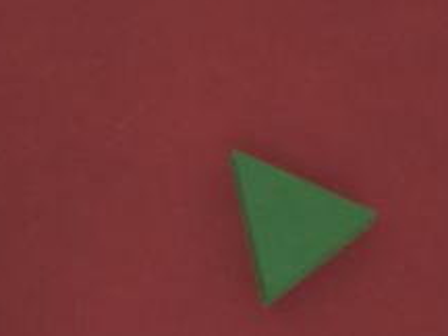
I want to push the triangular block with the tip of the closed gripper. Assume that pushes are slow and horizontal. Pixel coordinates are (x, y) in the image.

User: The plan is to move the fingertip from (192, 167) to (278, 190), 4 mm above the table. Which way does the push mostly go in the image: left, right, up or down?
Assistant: right

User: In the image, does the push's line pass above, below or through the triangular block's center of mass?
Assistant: Above it

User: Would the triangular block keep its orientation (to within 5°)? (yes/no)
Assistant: no
